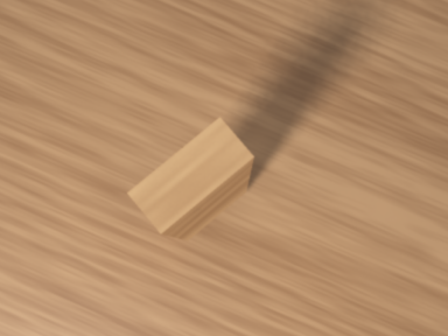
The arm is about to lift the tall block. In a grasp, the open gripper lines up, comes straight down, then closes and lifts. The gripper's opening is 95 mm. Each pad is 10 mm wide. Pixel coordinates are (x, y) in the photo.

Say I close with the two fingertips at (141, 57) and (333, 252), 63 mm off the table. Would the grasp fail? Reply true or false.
false
